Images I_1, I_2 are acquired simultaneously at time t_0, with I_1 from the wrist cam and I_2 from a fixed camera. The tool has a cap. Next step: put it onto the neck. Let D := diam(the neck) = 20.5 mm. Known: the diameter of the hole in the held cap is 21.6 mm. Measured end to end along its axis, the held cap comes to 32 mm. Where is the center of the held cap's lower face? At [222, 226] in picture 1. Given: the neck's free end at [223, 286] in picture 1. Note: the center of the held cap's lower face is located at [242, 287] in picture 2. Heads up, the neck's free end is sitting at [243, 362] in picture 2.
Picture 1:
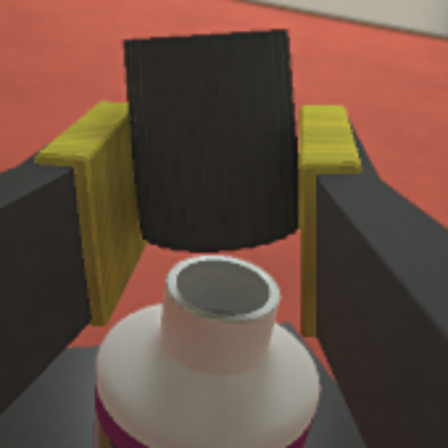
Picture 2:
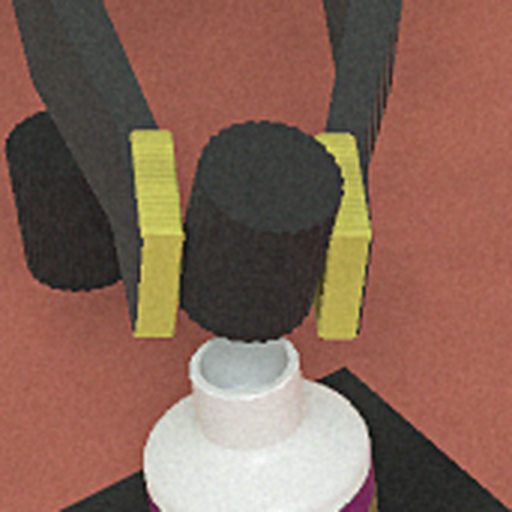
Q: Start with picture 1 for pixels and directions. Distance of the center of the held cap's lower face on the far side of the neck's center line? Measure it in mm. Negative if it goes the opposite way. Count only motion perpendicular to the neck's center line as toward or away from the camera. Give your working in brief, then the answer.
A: Picture 1: lower end at [222, 226], neck at [223, 286]
Picture 2: lower end at [242, 287], neck at [243, 362]
Let g be the gap along the axis, d the offset away from picture 1's camera, and s the offset to the right in picture 1
s ≈ -1.8 mm
In picture 1 it looks 9.7 mm out along the axis: 0.8 g + 0.6 d + 0.01 s = 9.7
In picture 2 it looks 13.8 mm out along the axis: 0.77 g - 0.63 d - 0.01 s = 13.8
Solving: g = 14.9 mm, d = -3.7 mm
Answer: -3.7

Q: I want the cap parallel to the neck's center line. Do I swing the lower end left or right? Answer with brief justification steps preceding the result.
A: Lower end at [222, 226]
30 mm back along its center line: [206, 45]
If it were straight, that would be at [250, 54]
The difference has a component of 47.6 px left
At about 6.51 px/mm, that's 47.6 / 6.51 = 7.3 mm
Its top leans asin(7.3 / 30) = 14° that way, so its lower end points right
Answer: Left

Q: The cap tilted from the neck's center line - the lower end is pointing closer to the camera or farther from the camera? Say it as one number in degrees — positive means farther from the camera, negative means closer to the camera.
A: -14
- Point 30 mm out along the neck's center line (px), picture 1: [248, 137]
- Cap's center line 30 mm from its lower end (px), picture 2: [269, 182]
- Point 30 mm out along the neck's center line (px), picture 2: [225, 235]
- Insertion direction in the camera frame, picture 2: [0.01, 0.74, 0.68]
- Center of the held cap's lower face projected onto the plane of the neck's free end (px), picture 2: [251, 349]
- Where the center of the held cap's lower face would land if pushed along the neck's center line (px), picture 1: [211, 296]
